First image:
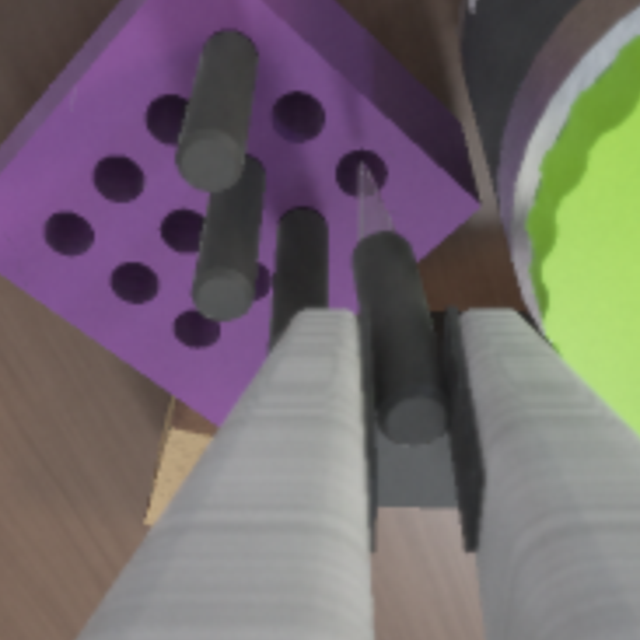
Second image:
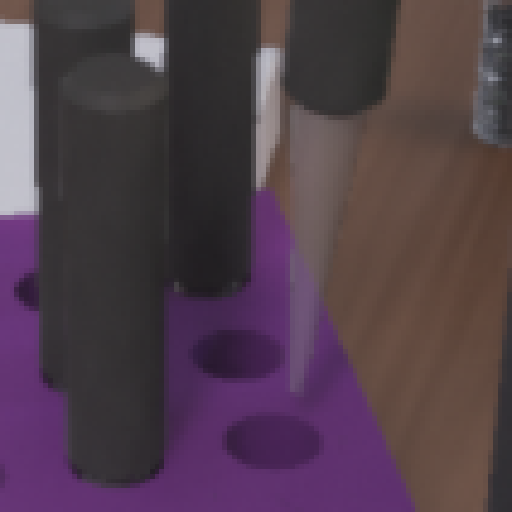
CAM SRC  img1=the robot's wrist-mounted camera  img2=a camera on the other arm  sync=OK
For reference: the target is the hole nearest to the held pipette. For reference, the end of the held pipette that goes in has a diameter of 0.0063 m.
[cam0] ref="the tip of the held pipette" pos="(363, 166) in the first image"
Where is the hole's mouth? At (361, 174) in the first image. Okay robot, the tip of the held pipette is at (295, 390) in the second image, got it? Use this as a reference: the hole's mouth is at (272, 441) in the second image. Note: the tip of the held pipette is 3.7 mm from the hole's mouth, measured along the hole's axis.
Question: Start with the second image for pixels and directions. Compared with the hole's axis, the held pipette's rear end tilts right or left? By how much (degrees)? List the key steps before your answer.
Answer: Tip at (295, 390)
30 mm back along its center line: (334, 85)
If it were straight, that would be at (310, 80)
The difference has a component of 23.6 px right
At about 12.52 px/mm, that's 23.6 / 12.52 = 1.9 mm
Its rear end leans asin(1.9 / 30) = 4° that way, so its tip points left
Answer: 4° right
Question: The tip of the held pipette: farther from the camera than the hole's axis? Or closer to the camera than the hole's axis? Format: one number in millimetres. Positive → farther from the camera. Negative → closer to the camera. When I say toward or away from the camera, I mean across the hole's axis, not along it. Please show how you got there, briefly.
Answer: The second image: tip at (295, 390), hole at (272, 441)
The first image: tip at (363, 166), hole at (361, 174)
Let g be the gap along the axis, d the offset away from the second image's camera, and s the offset to the right in the second image
s ≈ 1.8 mm
In the second image it looks 4.5 mm out along the axis: 0.82 g + 0.57 d = 4.5
In the first image it looks -1.2 mm out along the axis: 0.44 g - 0.79 d - 0.42 s = -1.2
Solving: g = 3.7 mm, d = 2.6 mm
Answer: +2.6
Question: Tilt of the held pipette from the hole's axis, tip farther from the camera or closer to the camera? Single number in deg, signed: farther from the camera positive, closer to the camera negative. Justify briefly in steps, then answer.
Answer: Tip at (295, 390)
30 mm back along its center line: (334, 85)
If it were straight, that would be at (310, 80)
The difference has a component of 3.2 px closer to the camera
At about 6.01 px/mm, that's 3.2 / 6.01 = 0.5 mm
Its rear end leans asin(0.5 / 30) = 1° that way, so its tip points farther from the camera
Answer: +1
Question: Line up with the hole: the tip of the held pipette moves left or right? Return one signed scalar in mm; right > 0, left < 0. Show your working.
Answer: Tip at (295, 390), hole at (272, 441)
Gap along the axis ≈ 3.7 mm
Pushed straight in, it lands at (294, 425)
Its miss has a component of 20.6 px right
Scale that way ≈ 11.42 px/mm
Offset = 20.6 / 11.42 = 1.8 mm
Answer: -1.8
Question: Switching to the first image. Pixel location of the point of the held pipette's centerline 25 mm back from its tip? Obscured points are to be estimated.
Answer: (379, 241)
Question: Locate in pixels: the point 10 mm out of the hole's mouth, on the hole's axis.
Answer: (362, 202)
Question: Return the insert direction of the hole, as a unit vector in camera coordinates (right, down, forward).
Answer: [0.00, -0.60, 0.80]
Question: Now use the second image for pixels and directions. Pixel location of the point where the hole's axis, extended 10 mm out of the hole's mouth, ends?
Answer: (276, 345)
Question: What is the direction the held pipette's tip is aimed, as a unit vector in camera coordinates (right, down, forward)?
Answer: [-0.05, 0.73, 0.69]
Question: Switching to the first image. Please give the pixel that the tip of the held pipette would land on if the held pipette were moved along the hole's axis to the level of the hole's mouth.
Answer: (362, 156)
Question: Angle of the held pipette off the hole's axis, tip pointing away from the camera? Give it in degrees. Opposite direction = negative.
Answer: +1
